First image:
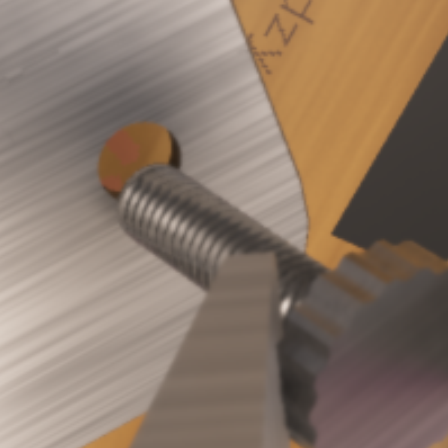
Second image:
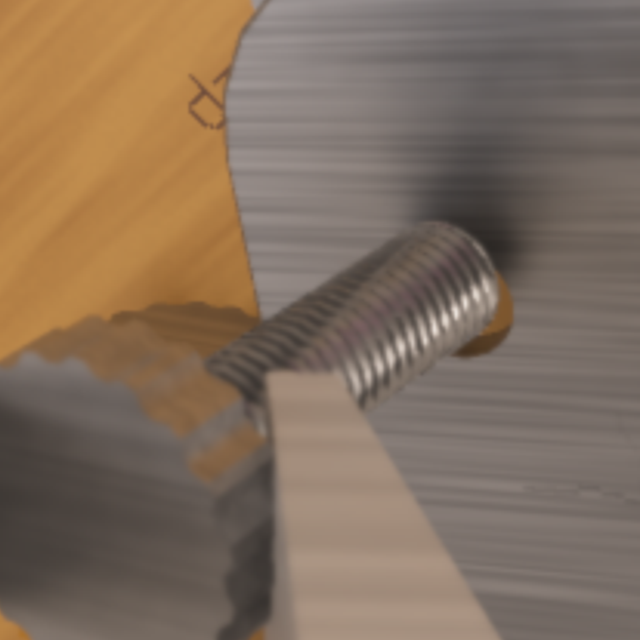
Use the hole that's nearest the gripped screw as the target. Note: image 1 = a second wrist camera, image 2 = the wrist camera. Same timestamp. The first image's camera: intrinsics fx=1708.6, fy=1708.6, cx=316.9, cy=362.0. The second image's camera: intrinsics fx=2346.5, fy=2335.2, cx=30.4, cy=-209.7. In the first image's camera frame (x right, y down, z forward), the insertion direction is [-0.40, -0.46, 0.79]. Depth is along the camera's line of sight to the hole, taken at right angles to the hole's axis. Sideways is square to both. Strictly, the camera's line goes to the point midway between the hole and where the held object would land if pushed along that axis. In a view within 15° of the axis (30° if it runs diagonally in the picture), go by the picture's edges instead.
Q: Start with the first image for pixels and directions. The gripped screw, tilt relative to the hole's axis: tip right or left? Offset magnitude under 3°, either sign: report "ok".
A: Left
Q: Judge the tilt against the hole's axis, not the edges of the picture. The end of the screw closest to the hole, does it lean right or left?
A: It leans left.
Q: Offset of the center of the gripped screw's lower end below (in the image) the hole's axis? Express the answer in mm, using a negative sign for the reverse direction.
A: 3.0
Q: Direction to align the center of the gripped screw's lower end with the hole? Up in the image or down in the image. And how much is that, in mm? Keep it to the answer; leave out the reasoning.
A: Up, 3.0 mm
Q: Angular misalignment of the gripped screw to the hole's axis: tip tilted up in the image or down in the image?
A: Up
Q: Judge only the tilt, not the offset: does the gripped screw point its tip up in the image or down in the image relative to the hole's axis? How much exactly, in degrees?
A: Up, 3°
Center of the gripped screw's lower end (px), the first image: (149, 200)
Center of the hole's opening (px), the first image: (140, 163)
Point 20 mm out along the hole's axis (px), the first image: (215, 250)
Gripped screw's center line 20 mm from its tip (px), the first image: (275, 287)
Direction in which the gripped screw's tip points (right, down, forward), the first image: [-0.61, -0.44, 0.66]
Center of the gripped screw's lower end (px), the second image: (447, 277)
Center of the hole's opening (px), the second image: (451, 301)
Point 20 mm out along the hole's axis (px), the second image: (350, 471)
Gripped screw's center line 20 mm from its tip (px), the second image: (271, 398)
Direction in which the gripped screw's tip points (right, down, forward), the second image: [0.64, -0.20, 0.74]
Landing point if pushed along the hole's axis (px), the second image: (456, 262)
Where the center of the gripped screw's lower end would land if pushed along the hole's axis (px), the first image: (143, 192)
